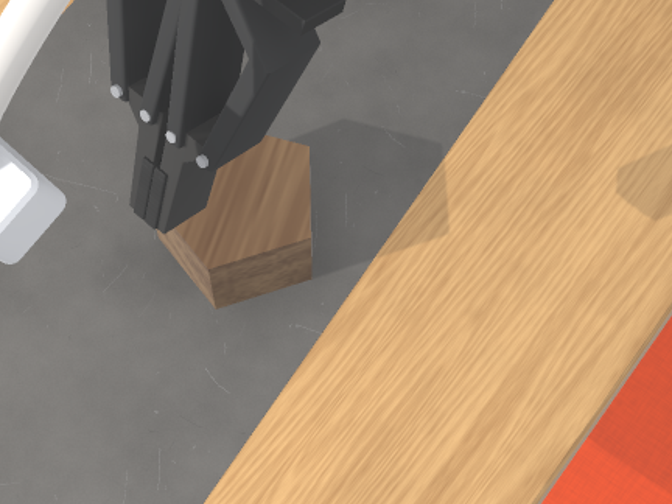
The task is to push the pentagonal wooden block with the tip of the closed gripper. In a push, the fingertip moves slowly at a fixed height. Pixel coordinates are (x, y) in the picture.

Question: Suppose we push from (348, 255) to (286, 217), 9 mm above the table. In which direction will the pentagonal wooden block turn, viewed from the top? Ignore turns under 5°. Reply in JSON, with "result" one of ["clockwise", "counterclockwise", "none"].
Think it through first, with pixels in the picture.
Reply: In the picture, it goes mostly left.
The center of mass is at (240, 214). Projected to the push's height, it's at (242, 226).
The push's line passes above the center of mass.
Pushing left, above the center of mass, turns it counterclockwise.
Answer: {"result": "counterclockwise"}
